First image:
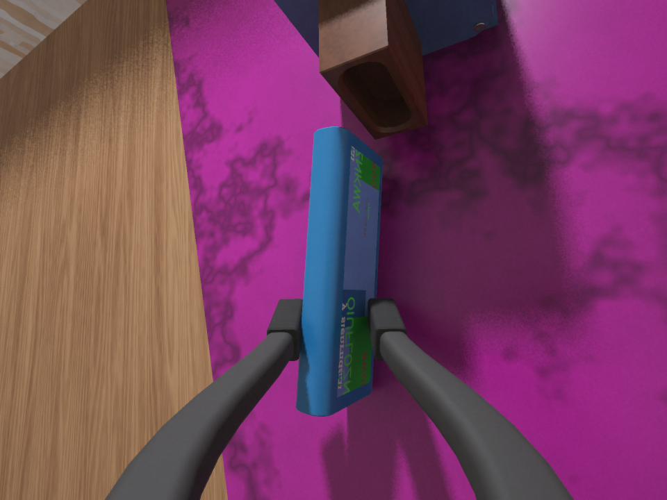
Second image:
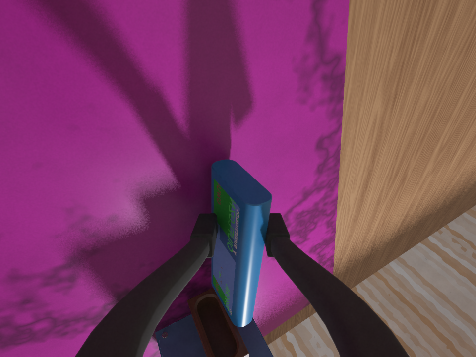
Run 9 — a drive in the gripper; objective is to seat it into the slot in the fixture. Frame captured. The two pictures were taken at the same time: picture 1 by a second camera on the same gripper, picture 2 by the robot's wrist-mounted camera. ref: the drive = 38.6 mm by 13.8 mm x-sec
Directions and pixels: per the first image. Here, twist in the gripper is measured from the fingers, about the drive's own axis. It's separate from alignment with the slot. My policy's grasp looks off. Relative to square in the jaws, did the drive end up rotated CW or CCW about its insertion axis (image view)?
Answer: CCW
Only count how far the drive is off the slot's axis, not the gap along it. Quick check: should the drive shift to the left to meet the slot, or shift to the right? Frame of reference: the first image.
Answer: It should shift to the right.
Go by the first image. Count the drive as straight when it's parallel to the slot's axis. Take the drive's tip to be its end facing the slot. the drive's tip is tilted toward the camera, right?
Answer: yes
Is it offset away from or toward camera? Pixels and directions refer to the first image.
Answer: Away
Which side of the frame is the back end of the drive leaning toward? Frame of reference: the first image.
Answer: Left
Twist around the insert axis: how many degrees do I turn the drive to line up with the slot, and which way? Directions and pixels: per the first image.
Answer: 3°, clockwise
